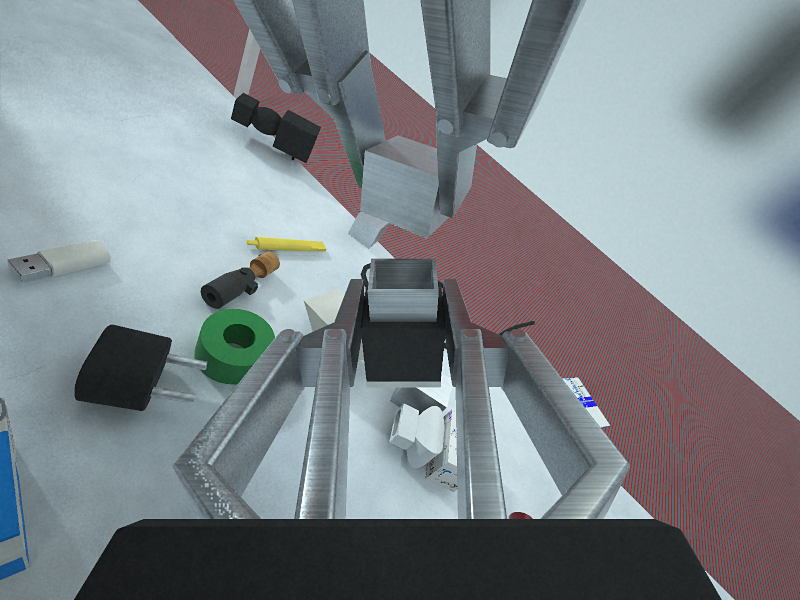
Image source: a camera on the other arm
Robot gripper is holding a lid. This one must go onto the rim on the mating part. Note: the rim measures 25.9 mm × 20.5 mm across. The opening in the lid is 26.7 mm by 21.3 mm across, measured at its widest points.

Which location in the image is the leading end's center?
[407, 213]

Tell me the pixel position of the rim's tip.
[403, 274]

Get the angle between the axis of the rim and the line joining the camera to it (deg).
52

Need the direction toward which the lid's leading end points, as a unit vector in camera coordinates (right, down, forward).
[-0.15, 0.75, 0.64]

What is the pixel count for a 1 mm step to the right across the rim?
2.6

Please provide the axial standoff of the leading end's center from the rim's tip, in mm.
12.7

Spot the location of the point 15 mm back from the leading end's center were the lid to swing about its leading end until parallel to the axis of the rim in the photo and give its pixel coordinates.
[407, 178]

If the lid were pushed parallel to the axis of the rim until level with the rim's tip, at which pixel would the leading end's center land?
[407, 239]

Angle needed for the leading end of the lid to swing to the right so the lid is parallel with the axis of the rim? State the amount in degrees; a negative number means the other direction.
9

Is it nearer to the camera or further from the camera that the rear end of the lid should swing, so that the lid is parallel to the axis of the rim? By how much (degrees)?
1° nearer

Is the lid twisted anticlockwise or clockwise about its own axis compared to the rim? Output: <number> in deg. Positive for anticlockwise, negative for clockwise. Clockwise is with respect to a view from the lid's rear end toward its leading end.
-28

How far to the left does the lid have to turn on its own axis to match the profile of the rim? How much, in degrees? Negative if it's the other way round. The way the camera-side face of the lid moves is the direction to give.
-28

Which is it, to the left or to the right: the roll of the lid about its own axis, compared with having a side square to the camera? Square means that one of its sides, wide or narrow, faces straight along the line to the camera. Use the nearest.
left

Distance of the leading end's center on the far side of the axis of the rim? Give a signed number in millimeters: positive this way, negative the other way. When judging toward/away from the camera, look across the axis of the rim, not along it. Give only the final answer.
23.9
